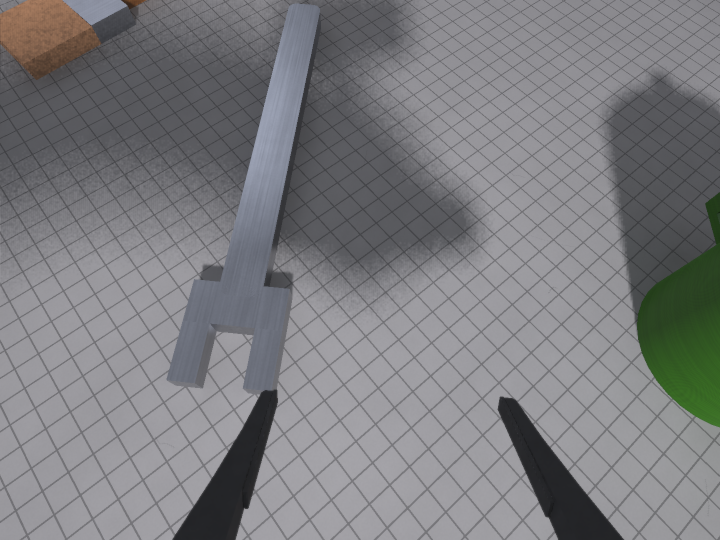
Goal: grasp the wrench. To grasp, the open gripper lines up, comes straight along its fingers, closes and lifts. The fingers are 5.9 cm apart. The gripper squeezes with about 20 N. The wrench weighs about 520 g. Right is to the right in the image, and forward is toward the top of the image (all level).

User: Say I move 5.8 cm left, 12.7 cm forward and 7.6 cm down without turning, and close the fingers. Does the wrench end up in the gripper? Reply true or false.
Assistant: true

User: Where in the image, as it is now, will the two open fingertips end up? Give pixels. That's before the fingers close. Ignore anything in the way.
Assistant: [206, 175] and [317, 179]

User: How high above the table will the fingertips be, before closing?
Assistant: 0.6 cm

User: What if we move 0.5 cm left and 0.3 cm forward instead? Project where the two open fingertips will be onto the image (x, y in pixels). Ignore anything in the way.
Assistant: [260, 382] and [478, 389]

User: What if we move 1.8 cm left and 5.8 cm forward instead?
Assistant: [233, 209] and [418, 216]

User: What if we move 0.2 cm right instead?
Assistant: [285, 396] and [505, 402]

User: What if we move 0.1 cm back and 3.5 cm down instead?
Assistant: [292, 416] and [467, 421]

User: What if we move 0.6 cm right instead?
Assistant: [299, 396] and [519, 402]

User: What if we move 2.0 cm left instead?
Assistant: [201, 395] and [423, 402]

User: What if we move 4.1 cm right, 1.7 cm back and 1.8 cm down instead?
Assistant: [425, 465] and [628, 471]
